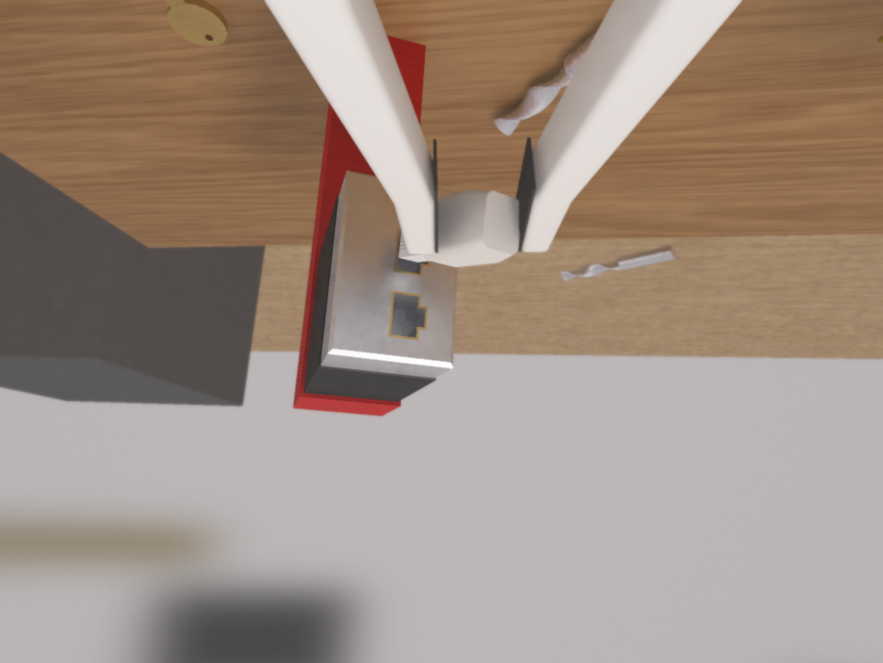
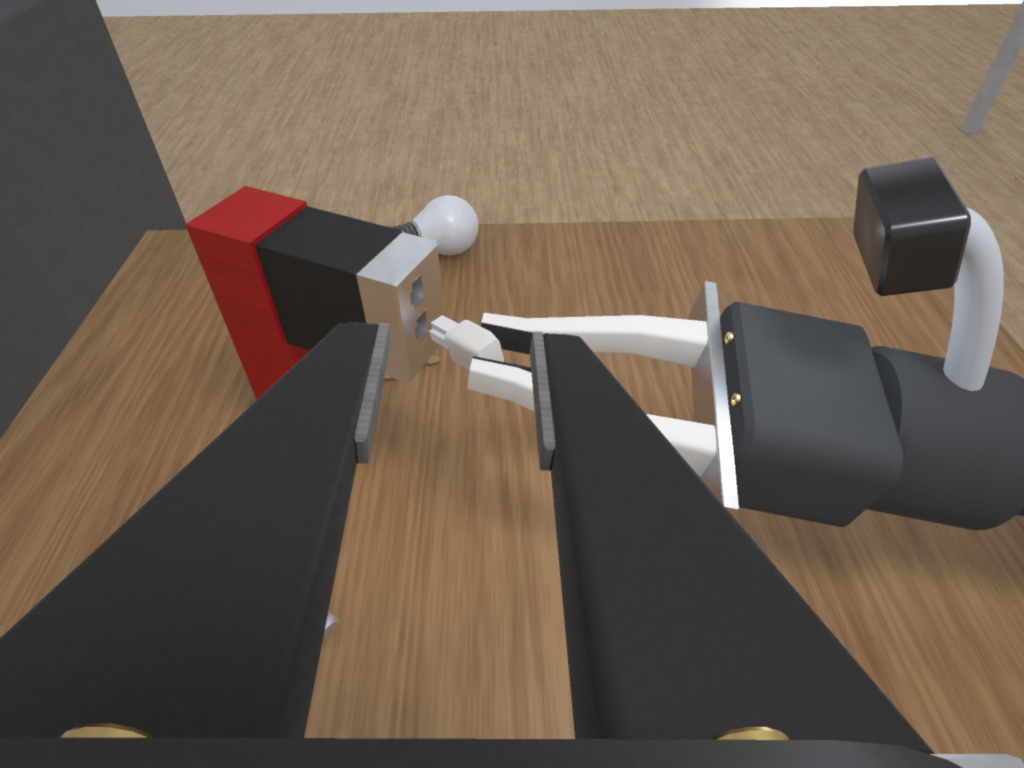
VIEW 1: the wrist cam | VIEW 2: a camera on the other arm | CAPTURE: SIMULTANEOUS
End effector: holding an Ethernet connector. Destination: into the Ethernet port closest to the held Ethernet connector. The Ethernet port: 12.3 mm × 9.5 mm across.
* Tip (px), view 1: (410, 239)
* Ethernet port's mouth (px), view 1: (409, 252)
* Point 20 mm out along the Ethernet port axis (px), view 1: (428, 224)
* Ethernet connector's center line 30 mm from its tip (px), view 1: (482, 226)
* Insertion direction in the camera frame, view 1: [-0.30, 0.24, 0.92]
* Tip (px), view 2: (439, 329)
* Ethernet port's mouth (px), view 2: (422, 326)
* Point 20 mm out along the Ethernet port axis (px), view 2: (461, 338)
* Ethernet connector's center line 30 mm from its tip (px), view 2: (481, 351)
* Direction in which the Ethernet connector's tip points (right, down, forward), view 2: [-0.65, -0.37, 0.66]
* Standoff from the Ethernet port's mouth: 7.9 mm
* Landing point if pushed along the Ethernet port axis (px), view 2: (424, 324)
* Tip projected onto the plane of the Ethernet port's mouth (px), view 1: (403, 249)

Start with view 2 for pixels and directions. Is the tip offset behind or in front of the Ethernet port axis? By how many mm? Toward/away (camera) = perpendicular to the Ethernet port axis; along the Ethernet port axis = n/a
Behind, 1.7 mm

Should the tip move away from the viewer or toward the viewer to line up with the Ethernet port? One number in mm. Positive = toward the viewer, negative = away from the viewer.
1.7

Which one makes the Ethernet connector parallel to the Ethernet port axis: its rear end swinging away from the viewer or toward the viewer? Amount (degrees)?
Away, 24.3°

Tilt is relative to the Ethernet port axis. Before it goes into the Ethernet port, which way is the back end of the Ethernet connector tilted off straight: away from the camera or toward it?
The back end is tilted 24.3° toward the camera.

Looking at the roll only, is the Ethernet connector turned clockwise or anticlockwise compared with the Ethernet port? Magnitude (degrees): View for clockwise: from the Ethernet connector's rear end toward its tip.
Anticlockwise, 3.1°

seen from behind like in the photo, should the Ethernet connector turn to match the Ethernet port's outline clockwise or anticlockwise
clockwise

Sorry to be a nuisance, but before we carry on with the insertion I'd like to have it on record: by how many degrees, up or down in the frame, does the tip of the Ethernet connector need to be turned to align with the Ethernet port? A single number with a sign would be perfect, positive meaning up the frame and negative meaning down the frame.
-7.7°
